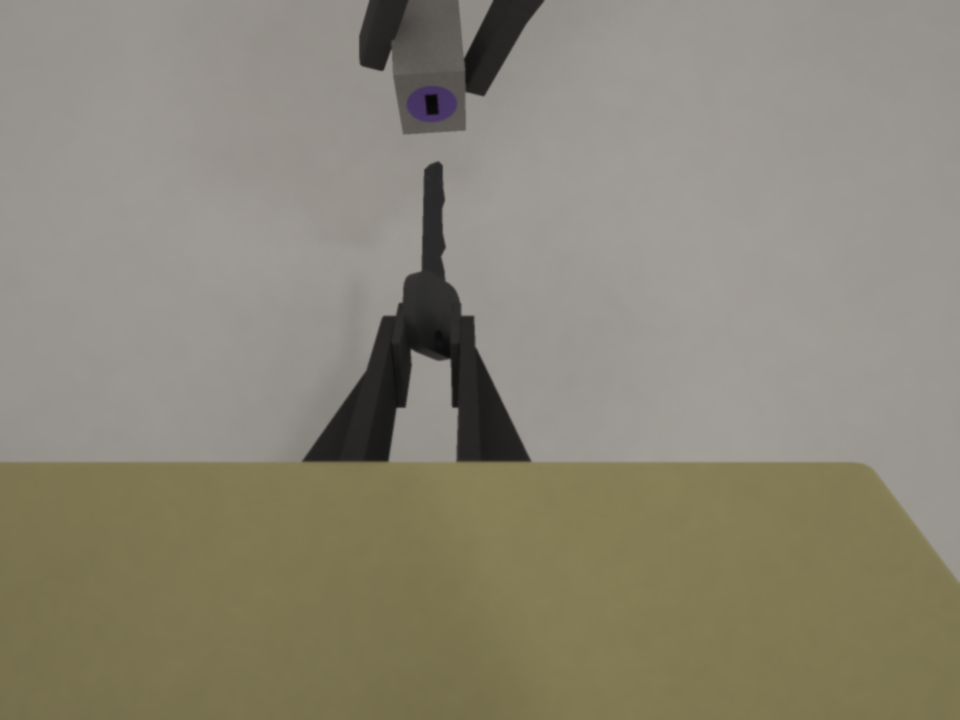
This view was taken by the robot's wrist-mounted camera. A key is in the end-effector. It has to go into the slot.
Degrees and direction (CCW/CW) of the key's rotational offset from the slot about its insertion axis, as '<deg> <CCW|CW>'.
31 CCW
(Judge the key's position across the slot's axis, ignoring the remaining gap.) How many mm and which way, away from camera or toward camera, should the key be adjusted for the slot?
9.3 mm toward the camera.
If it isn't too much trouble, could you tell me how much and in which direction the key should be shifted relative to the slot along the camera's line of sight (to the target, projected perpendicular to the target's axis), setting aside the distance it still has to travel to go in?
9.3 mm toward the camera
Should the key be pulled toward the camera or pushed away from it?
pulled
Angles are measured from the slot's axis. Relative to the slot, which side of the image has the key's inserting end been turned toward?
Right
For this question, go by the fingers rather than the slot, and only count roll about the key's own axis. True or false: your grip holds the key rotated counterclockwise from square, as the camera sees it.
True
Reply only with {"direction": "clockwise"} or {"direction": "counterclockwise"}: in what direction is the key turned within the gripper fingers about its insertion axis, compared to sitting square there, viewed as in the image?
{"direction": "counterclockwise"}
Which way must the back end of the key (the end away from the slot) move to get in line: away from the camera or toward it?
Toward it
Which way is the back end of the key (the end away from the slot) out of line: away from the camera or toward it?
Away from the camera
